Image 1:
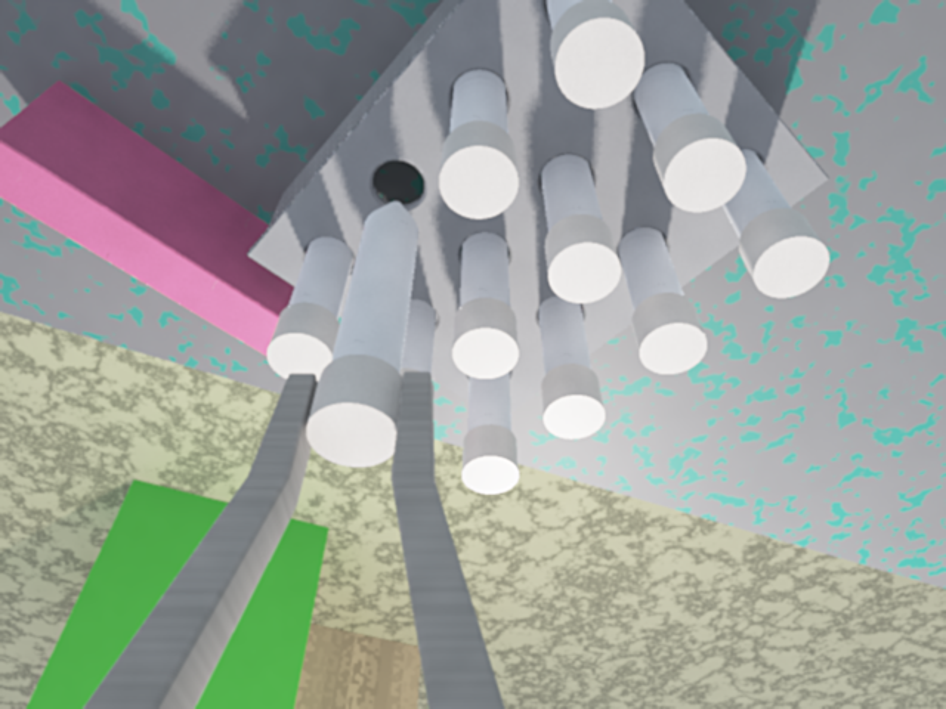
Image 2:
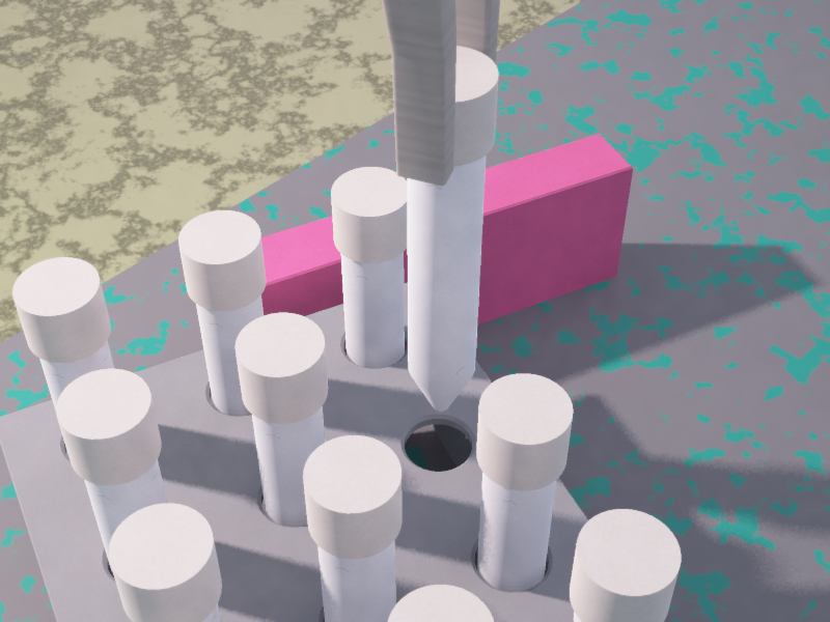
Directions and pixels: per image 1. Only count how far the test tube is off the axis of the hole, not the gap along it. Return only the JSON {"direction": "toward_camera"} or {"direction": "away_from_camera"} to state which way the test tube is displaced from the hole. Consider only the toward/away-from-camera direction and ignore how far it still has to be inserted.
{"direction": "toward_camera"}
